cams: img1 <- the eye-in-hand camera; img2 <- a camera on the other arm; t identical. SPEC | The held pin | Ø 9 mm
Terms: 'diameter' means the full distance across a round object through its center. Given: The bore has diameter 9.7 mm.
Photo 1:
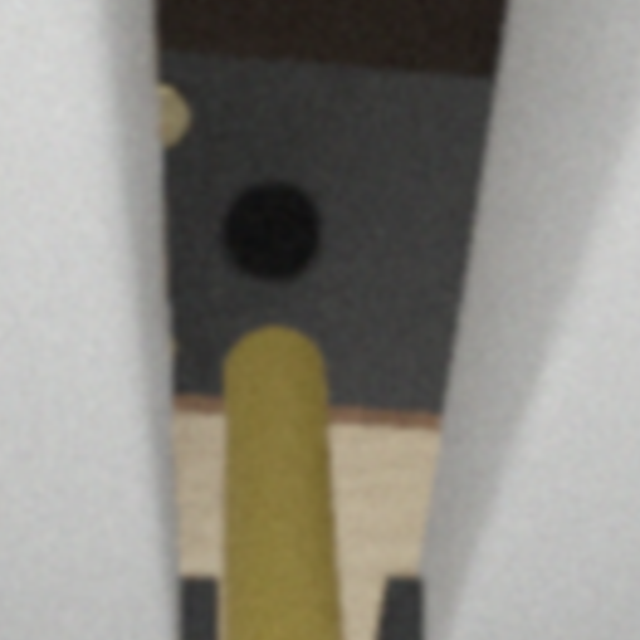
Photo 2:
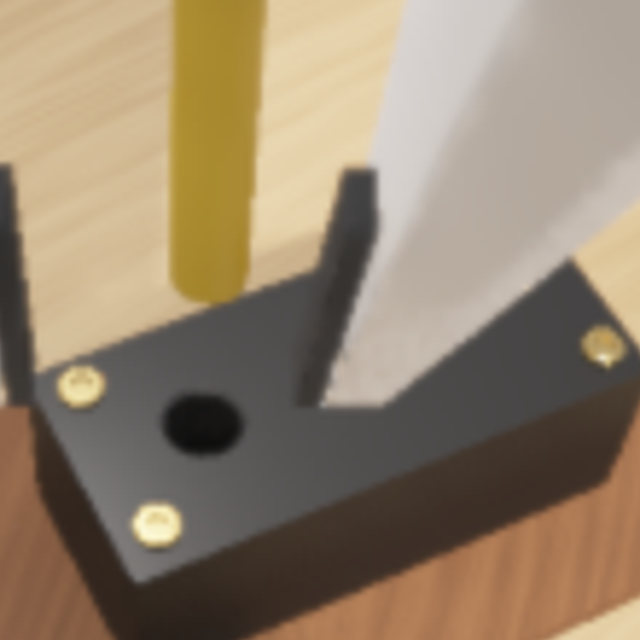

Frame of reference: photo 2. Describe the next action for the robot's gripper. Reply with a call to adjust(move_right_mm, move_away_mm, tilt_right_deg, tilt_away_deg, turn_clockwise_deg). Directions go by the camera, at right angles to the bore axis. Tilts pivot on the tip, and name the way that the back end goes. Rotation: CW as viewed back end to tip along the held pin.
adjust(0.2, 0.3, 0, 0, 0)
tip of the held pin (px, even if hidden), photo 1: (274, 372)
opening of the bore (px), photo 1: (272, 236)
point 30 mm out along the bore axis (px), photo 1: (278, 375)
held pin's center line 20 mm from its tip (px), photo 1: (278, 485)
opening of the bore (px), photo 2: (203, 421)
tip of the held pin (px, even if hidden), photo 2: (208, 278)
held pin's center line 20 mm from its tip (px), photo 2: (213, 156)
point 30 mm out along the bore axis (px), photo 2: (210, 271)
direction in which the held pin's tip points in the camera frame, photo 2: [0.02, 0.48, 0.88]
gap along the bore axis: 2.91 cm
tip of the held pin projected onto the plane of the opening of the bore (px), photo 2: (201, 423)
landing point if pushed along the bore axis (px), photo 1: (269, 238)
